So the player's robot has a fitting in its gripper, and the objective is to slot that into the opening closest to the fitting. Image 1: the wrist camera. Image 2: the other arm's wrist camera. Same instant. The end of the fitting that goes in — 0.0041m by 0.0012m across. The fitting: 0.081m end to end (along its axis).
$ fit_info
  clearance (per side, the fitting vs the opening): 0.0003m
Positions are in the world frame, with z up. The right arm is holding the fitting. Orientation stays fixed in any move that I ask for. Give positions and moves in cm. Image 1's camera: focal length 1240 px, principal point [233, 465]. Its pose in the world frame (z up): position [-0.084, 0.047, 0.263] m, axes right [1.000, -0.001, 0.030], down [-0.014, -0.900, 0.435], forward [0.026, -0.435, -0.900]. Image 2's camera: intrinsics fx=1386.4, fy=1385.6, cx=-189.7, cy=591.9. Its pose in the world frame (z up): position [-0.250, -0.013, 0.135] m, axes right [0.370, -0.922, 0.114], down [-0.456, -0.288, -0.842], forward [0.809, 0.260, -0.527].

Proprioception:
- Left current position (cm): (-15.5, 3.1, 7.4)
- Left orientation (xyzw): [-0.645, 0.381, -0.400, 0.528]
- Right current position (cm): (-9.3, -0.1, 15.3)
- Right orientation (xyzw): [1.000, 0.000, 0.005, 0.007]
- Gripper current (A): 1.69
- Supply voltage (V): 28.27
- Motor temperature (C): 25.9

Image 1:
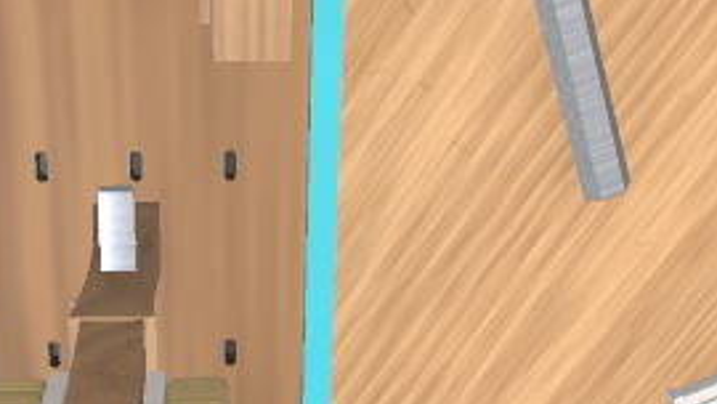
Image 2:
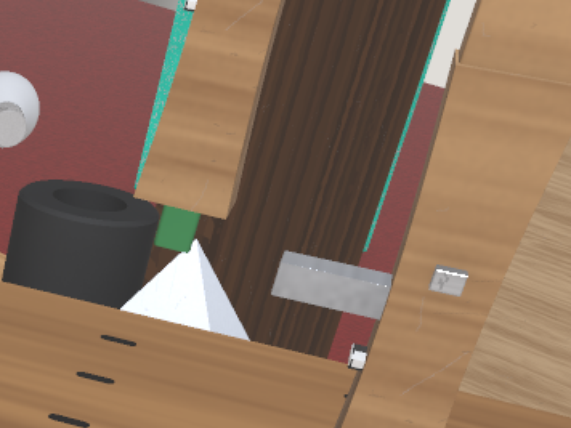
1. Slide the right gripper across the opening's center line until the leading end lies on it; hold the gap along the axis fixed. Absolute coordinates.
(-9.2, 0.4, 15.3)
